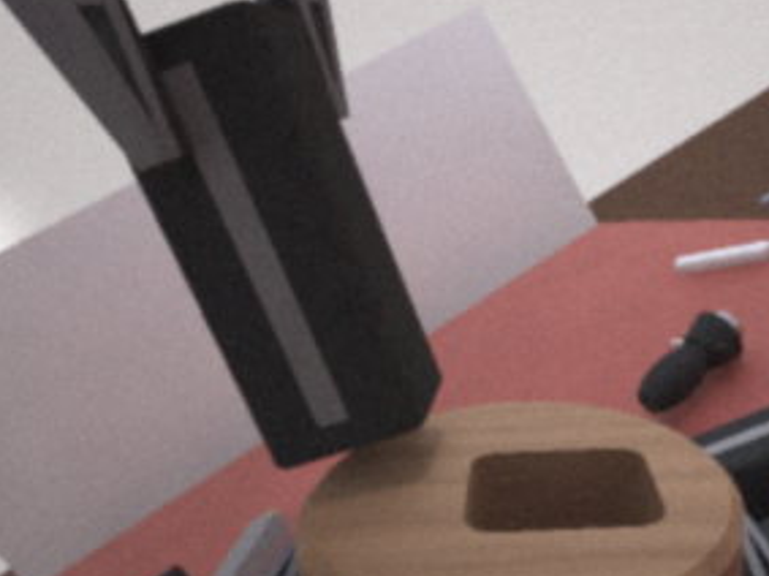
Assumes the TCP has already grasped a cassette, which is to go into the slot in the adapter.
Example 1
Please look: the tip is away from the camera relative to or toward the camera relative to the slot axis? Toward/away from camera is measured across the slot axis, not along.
away
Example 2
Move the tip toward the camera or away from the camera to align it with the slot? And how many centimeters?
toward, 1.7 cm
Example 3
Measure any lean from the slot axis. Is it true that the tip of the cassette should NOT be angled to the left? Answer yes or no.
no
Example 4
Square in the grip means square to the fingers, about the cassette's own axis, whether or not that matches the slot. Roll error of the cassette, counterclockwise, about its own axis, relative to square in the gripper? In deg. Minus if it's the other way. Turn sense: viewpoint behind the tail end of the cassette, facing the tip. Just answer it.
26
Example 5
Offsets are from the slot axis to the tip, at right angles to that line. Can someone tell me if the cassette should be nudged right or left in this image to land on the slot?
It should be nudged right.
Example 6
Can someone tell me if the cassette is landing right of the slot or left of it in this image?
It's landing left of it.
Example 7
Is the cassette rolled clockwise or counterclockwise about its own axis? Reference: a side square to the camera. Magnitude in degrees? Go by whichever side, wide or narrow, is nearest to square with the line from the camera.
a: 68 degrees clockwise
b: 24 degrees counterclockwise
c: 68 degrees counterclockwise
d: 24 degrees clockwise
d
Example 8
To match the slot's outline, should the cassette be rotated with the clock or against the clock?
against
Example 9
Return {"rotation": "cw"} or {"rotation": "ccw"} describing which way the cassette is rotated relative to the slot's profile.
{"rotation": "cw"}
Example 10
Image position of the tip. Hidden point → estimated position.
(366, 422)
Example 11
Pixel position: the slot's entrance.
(561, 485)
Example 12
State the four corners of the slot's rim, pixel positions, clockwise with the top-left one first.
(472, 453), (641, 447), (672, 525), (461, 534)
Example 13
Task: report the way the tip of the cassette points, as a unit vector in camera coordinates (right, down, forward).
[0.31, 0.92, 0.24]
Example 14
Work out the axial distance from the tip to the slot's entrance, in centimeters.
0.4 cm
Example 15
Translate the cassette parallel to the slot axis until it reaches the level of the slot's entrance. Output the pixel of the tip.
(368, 449)
